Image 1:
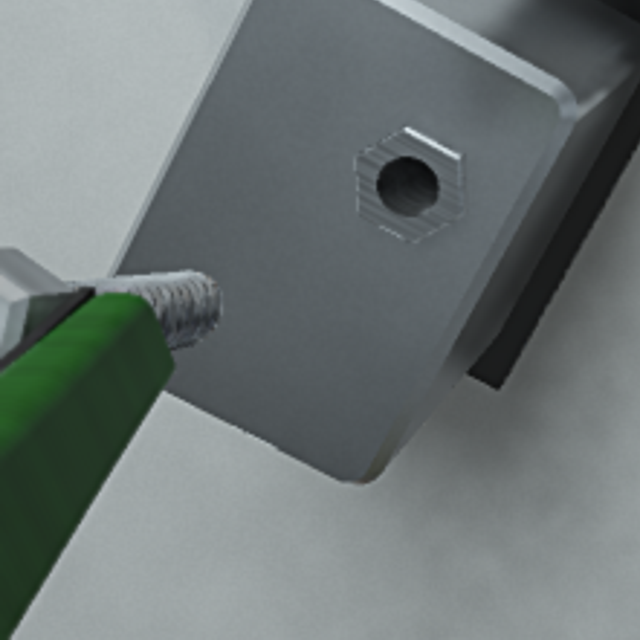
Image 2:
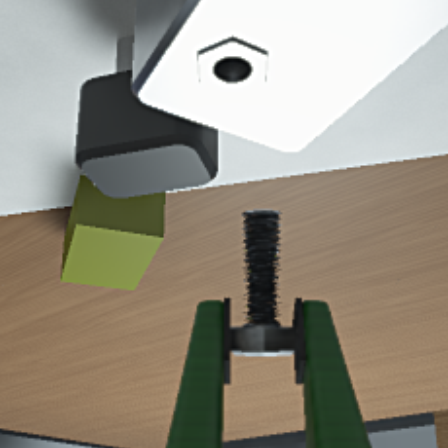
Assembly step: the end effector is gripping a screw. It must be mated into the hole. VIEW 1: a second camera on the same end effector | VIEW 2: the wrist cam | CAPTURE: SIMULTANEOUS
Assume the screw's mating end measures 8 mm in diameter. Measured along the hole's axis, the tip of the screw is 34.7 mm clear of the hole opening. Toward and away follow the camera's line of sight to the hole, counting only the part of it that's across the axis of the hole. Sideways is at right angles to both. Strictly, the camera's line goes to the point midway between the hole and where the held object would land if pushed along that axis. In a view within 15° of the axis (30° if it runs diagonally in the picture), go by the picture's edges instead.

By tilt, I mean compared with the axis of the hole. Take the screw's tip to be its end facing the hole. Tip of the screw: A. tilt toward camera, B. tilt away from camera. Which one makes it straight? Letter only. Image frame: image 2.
B
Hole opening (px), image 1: (408, 186)
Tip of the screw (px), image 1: (188, 309)
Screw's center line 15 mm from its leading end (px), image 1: (71, 325)
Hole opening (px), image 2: (232, 70)
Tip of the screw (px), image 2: (261, 211)
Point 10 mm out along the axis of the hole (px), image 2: (232, 108)
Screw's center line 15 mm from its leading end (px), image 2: (261, 287)
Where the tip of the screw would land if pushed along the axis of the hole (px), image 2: (259, 68)
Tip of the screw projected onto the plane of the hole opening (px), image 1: (368, 190)
